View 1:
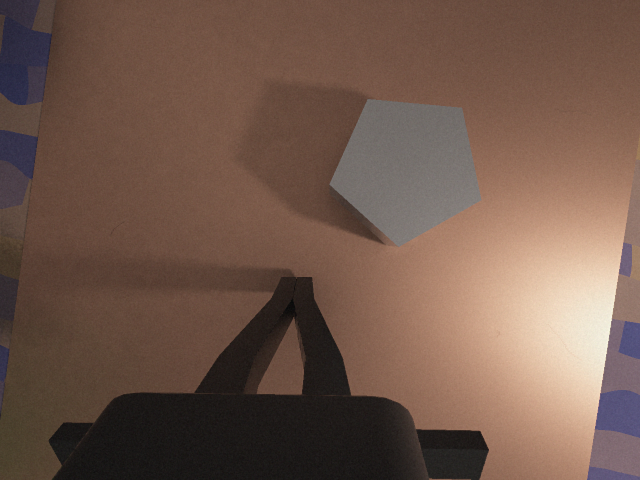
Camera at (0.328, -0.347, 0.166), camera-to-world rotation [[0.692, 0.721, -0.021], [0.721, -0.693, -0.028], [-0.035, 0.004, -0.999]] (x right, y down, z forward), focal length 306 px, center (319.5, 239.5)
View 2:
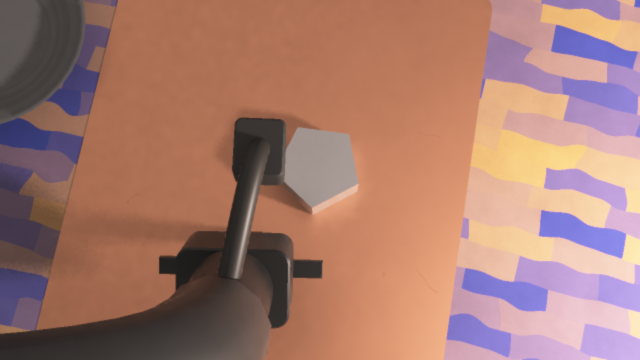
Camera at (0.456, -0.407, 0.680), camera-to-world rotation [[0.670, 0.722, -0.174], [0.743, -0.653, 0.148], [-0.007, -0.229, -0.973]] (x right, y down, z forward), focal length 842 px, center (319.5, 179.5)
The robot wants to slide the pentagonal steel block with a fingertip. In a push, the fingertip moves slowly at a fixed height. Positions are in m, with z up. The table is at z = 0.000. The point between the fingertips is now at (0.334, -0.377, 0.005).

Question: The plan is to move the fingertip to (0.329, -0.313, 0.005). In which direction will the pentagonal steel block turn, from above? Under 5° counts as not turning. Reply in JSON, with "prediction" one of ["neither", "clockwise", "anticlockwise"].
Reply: {"prediction": "neither"}

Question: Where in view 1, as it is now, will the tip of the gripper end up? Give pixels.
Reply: (378, 196)

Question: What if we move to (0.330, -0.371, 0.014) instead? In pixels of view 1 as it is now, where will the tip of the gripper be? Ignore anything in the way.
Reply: (299, 275)

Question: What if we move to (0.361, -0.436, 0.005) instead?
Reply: (252, 398)
